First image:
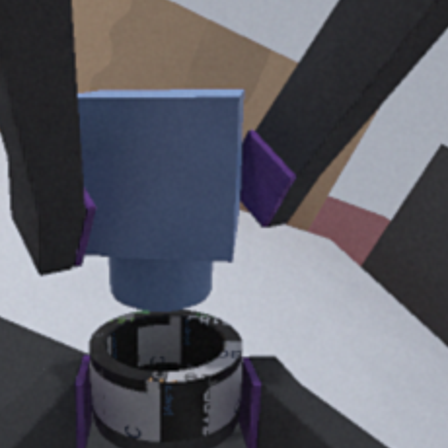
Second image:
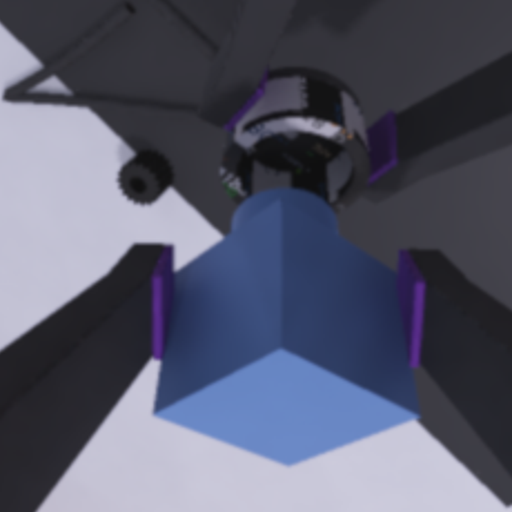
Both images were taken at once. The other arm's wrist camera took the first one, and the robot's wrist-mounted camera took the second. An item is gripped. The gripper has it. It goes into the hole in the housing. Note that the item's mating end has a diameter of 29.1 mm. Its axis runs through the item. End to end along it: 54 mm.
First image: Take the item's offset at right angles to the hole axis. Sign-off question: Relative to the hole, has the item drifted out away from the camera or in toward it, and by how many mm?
Out away from the camera, 7.3 mm
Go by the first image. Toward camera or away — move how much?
7.3 mm toward the camera.
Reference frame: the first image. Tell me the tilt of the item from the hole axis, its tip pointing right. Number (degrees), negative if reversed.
0
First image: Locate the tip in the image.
(161, 291)
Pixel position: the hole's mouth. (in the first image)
(165, 340)
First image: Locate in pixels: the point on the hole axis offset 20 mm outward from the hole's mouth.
(164, 273)
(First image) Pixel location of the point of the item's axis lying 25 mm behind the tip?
(159, 205)
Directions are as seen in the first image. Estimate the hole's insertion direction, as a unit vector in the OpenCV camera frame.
[0.01, 0.93, 0.36]
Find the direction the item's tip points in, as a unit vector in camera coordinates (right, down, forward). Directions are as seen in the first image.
[0.01, 0.93, 0.36]
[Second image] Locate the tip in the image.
(284, 221)
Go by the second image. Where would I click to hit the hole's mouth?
(295, 174)
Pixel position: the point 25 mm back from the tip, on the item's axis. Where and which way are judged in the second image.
(284, 300)
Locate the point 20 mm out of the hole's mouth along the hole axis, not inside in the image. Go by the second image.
(296, 229)
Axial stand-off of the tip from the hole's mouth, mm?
11.8 mm
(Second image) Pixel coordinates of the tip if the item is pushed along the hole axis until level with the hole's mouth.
(284, 190)
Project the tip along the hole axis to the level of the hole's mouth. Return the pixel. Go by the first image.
(161, 328)
